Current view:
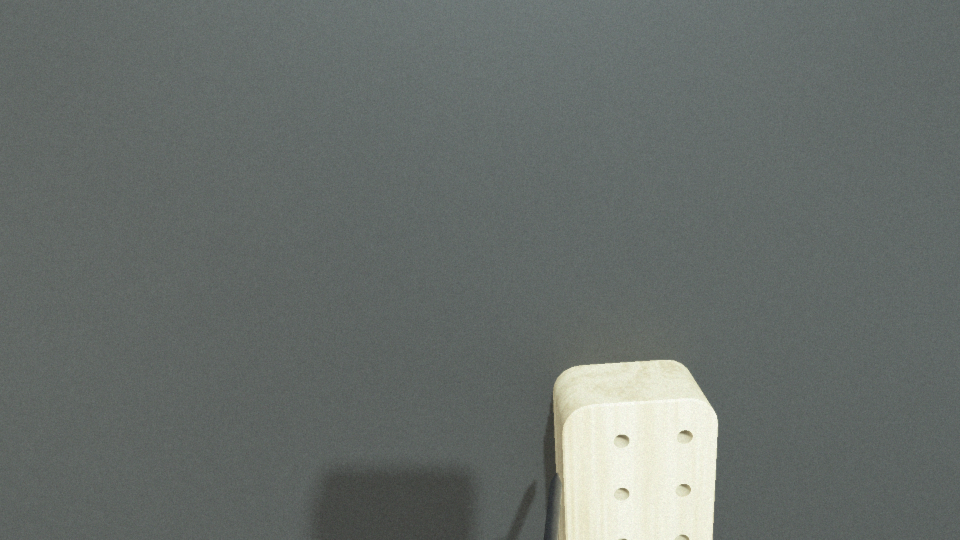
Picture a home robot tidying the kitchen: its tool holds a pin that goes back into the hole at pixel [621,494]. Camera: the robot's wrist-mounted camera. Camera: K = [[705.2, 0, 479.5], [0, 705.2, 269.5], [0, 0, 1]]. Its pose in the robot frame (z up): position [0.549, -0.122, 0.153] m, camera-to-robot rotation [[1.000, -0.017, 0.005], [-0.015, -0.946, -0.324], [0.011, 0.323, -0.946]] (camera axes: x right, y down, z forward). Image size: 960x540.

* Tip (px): (557, 473)
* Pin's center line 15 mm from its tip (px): (552, 520)
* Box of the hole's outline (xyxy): [614, 487, 629, 500]
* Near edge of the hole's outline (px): (620, 487)
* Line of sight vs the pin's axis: 37 degrees
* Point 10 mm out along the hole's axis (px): (631, 523)
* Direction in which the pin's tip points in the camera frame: [0.16, -0.36, 0.92]
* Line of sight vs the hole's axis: 38 degrees
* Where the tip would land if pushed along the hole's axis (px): (555, 465)
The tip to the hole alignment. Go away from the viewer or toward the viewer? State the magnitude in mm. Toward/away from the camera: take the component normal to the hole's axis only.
Away, 11.4 mm
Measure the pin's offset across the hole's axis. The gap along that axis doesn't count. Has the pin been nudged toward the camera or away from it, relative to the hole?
Toward it
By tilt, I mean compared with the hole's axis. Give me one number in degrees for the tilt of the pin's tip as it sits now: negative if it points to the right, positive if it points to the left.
-10°
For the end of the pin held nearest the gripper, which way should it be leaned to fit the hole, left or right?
right
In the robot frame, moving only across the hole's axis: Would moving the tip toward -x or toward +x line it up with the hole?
+x
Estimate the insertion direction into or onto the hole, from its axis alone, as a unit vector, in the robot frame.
[0.00, 0.00, -1.00]
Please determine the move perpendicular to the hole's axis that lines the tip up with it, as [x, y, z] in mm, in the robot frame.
[15.1, -8.0, 0.0]
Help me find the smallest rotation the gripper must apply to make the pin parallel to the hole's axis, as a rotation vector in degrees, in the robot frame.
[-2, 10, 0]
